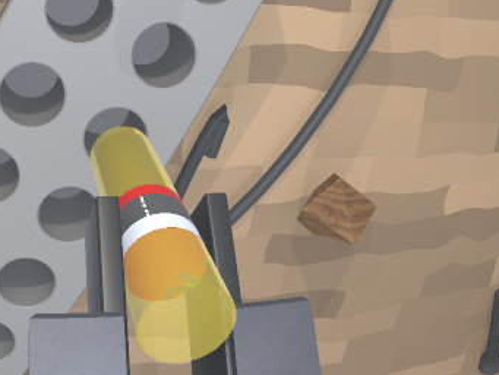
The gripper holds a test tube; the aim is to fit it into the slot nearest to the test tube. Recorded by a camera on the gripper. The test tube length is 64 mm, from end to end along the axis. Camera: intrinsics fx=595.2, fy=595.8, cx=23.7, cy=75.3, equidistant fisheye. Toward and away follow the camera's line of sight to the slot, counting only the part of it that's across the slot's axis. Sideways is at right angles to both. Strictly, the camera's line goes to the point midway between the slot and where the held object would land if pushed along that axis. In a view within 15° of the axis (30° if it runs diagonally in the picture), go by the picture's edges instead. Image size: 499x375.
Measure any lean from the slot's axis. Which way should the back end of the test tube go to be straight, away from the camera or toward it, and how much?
Toward the camera, 2 degrees.
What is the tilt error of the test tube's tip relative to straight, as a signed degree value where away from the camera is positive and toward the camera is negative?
-2°
